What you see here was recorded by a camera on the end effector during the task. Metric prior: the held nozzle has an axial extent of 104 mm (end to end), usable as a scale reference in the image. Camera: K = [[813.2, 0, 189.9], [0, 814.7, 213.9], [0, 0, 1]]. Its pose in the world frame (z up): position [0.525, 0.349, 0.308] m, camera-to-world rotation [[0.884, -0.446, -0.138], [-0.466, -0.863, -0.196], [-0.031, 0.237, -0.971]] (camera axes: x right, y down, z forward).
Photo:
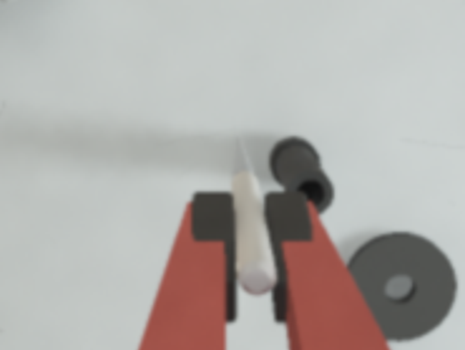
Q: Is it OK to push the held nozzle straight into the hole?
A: Not yet. Tilt the held nozzle's tail end 3 degrees toward the top of the picture, pivoting on its tip. Move the held nozzle 23.5 mm right and 21.7 mm toward the bottom of the picture. Then push it straight in.

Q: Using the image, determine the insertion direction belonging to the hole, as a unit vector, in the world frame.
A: [0.00, 0.00, -1.00]

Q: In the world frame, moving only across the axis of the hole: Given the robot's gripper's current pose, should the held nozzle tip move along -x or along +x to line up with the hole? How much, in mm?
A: +x, 10.7 mm

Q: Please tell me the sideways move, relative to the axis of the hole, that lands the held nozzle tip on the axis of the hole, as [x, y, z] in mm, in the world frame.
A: [10.7, -30.1, 0.0]
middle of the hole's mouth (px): (310, 193)
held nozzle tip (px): (238, 138)
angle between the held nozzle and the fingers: 9 degrees
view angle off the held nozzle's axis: 12 degrees

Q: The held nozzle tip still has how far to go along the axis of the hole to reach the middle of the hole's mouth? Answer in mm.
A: Unclear from nearly end-on: roughly 22 to 49 mm. A look from the side would settle it.
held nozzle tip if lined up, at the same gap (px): (322, 216)
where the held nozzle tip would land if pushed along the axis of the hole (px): (236, 123)
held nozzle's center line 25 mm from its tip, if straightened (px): (241, 153)
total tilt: 3 degrees
